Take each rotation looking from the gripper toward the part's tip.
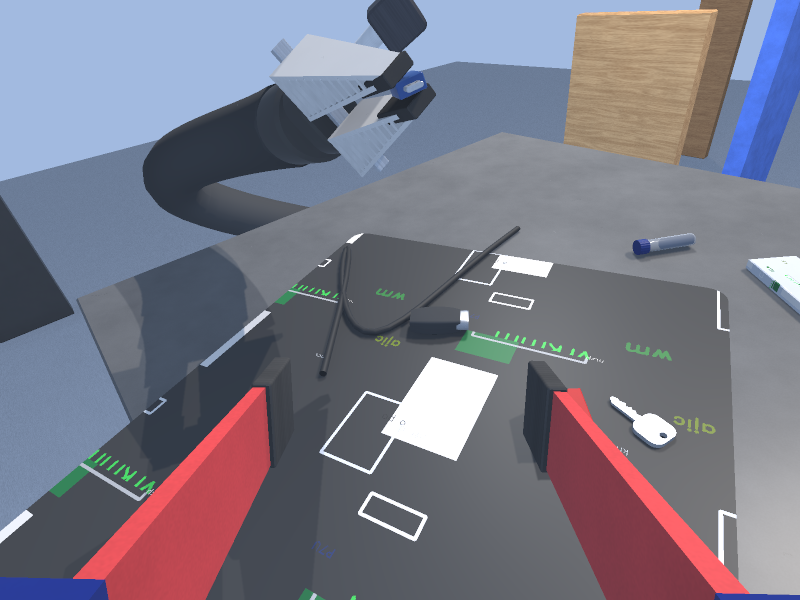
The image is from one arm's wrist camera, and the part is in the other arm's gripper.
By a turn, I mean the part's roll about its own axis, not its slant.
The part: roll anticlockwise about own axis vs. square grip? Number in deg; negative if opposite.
18.5
